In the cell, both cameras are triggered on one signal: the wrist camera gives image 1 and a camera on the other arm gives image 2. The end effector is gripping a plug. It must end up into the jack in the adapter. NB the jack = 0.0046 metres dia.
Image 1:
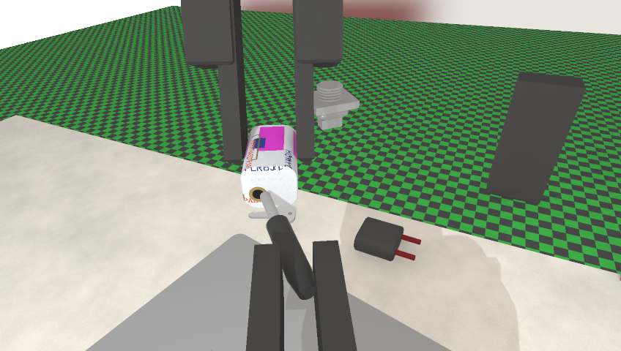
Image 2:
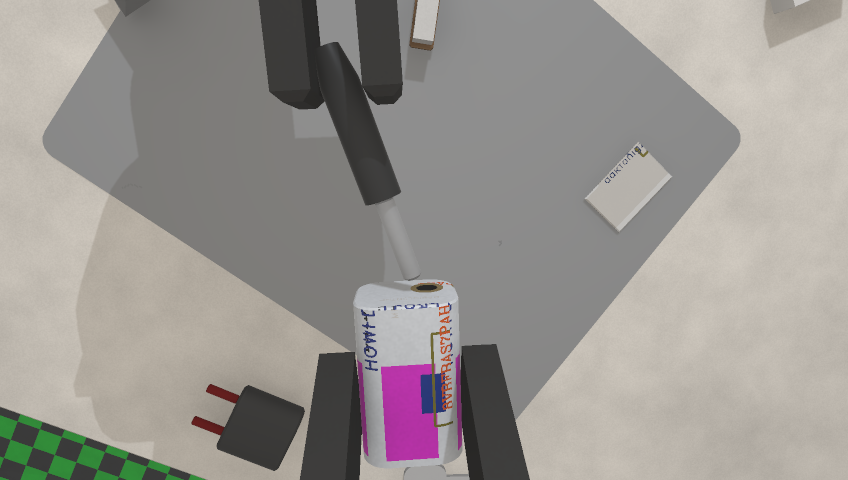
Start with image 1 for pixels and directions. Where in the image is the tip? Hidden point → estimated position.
(264, 195)
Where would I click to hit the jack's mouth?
(258, 194)
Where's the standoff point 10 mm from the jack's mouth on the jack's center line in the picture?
(256, 211)
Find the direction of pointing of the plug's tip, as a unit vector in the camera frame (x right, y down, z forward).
[-0.34, -0.51, 0.79]
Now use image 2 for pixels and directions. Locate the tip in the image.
(413, 277)
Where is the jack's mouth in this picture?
(426, 287)
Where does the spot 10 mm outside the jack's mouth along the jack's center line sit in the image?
(424, 242)
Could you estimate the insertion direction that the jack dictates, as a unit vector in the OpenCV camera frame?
[0.04, 0.98, 0.19]
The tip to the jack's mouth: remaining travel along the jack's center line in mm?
3 mm
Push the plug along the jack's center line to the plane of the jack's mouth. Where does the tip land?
(414, 290)
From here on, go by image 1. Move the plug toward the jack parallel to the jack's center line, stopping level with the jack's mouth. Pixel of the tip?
(265, 190)
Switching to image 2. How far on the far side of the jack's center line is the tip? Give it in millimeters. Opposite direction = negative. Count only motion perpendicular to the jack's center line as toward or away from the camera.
-2
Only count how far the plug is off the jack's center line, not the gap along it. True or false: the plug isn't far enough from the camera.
True
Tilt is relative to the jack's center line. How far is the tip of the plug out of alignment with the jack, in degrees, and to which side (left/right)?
17 degrees, right
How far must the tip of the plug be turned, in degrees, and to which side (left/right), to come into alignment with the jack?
17 degrees, left
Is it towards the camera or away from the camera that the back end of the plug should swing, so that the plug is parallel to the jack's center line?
away
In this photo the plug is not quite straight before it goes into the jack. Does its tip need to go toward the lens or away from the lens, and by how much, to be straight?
Toward the lens, 2°
